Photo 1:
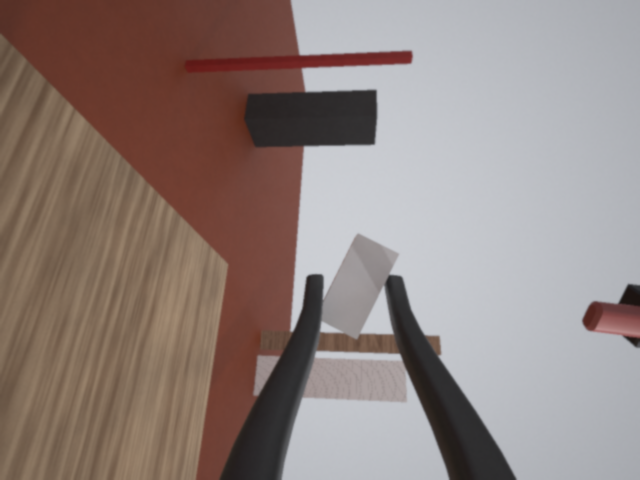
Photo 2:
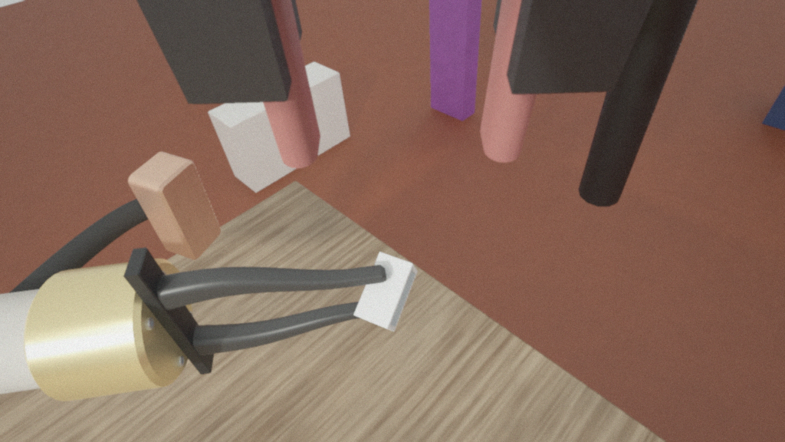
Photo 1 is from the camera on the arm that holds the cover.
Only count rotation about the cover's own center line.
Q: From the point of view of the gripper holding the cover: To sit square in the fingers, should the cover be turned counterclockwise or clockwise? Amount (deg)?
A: counterclockwise, 26°

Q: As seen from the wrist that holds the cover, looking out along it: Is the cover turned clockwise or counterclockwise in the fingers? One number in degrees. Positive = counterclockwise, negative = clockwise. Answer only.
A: -26

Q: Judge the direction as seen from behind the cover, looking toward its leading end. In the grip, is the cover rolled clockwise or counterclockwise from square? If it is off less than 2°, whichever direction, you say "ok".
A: clockwise

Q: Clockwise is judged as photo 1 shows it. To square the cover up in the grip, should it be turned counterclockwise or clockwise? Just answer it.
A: counterclockwise
